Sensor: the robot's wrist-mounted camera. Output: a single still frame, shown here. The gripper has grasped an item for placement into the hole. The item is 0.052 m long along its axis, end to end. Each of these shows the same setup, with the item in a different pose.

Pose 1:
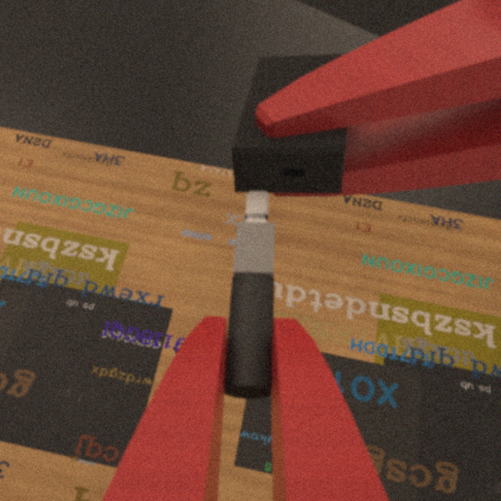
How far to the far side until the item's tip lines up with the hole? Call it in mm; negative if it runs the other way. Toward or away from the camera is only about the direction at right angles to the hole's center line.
-4.6

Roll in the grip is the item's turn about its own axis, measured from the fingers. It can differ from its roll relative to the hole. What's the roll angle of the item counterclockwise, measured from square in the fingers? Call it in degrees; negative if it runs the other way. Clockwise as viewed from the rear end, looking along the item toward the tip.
1

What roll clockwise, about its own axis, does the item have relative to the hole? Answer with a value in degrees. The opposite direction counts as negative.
3
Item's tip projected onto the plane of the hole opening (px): (259, 187)

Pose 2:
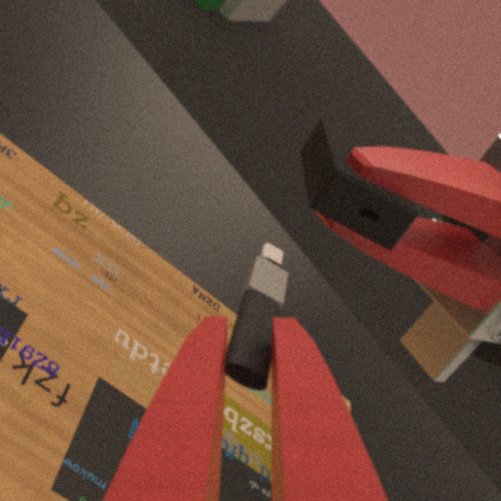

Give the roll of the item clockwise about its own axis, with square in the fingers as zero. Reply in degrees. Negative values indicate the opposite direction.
28

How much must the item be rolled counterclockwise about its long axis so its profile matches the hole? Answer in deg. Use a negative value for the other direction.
-1
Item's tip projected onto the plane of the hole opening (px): (272, 227)

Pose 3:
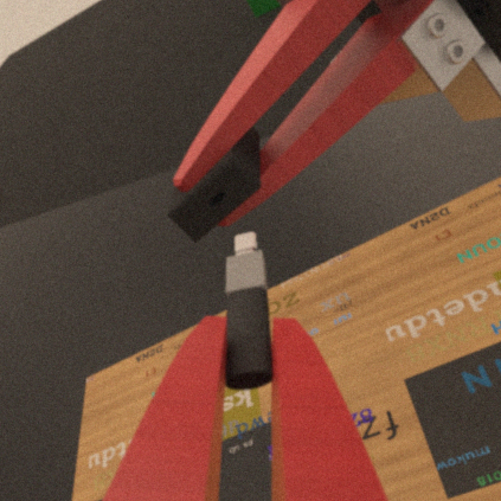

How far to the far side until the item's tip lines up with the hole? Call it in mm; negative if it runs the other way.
1.4

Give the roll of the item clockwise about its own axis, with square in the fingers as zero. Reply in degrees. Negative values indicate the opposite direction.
-13

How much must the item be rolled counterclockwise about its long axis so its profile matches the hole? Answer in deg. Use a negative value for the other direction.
29
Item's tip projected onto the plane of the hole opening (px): (246, 195)

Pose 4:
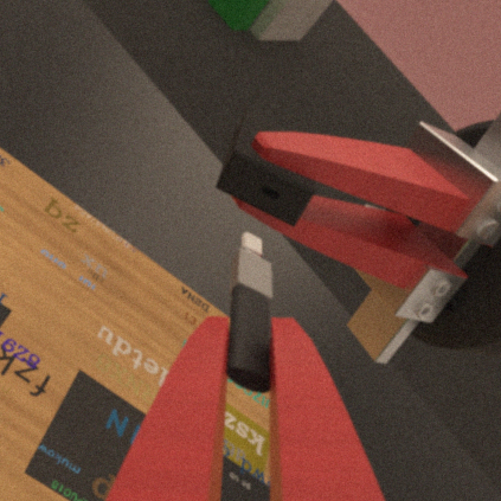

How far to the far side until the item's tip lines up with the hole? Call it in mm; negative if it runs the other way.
-2.5

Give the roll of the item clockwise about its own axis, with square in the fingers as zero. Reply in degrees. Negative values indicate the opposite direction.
29

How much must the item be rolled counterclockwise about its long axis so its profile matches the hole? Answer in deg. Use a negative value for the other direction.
2
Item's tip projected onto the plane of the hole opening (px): (257, 201)

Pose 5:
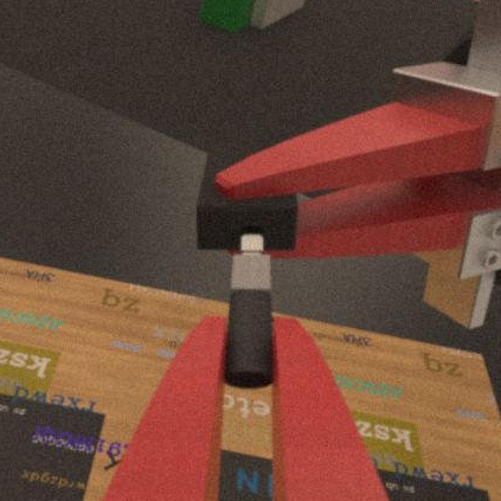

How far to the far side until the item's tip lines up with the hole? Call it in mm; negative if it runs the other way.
0.0

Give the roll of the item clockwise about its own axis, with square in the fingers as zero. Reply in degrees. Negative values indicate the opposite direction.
0

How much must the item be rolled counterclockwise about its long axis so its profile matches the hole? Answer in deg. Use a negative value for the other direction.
0
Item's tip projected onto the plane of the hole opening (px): (252, 230)

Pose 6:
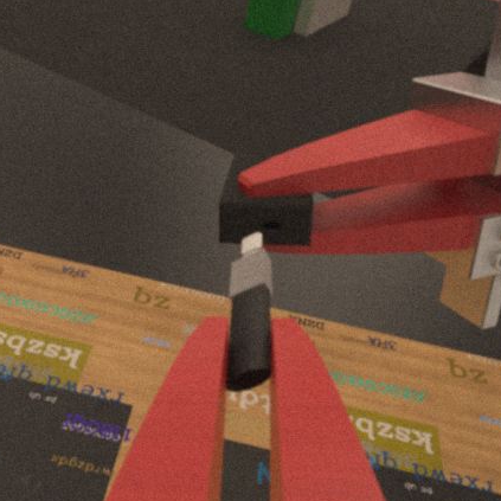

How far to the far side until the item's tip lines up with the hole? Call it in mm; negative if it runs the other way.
3.2

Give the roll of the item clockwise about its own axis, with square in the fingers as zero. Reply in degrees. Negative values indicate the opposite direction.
-27

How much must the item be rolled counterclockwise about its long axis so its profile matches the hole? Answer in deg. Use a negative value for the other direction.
-27
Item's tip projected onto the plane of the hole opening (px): (257, 211)

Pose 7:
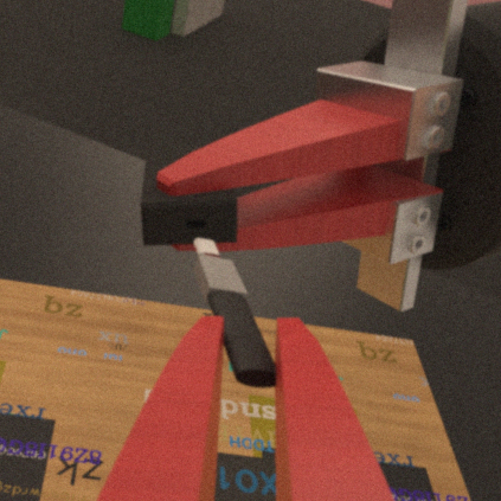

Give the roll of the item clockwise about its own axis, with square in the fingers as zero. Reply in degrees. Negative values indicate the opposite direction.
15

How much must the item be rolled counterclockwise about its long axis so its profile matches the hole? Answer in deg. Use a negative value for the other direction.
15
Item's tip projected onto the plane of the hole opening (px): (202, 224)

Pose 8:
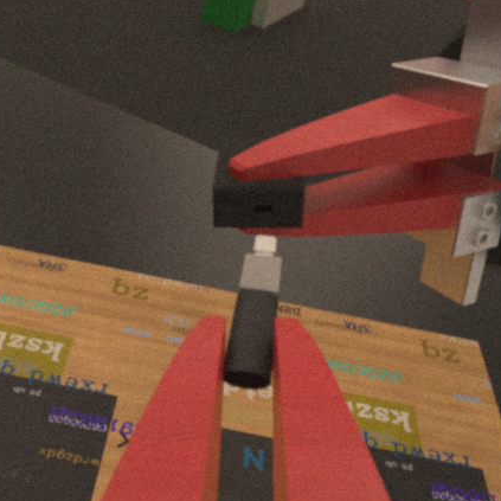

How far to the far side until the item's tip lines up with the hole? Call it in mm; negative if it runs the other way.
1.5

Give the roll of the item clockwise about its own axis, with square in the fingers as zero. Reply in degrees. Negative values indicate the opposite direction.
5

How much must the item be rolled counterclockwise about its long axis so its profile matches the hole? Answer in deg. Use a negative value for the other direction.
5
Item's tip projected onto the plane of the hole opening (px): (265, 203)
